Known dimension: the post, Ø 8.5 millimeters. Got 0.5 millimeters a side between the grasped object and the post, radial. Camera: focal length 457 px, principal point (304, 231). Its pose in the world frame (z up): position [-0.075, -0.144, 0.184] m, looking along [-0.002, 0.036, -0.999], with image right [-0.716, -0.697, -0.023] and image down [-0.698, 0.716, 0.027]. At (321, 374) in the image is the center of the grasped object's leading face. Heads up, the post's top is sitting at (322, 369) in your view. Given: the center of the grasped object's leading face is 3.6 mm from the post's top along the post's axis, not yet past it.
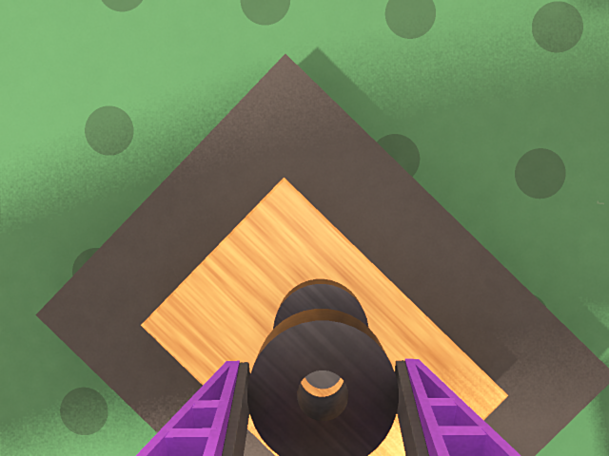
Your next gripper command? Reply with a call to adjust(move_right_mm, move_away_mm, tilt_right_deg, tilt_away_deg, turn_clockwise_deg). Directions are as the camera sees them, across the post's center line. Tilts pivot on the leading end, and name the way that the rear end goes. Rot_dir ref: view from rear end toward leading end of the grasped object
adjust(0.3, 0.2, 0, 0, 0)
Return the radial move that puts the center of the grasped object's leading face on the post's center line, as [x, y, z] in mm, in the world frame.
[-0.3, 0.0, 0.0]
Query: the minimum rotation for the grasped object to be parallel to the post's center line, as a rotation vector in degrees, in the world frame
[0, 0, 0]
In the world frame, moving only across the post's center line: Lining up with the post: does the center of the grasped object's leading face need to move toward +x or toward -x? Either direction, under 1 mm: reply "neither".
neither
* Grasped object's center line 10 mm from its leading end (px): (322, 392)
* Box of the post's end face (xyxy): [303, 350, 342, 388]
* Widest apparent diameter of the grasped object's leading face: 133 px
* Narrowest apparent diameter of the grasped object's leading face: 130 px
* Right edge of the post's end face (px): (342, 369)
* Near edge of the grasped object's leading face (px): (318, 308)
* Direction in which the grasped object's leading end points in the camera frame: [0.02, -0.03, 1.00]
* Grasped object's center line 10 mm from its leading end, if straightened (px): (322, 392)
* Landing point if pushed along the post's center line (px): (321, 368)
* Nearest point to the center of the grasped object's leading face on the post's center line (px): (323, 375)
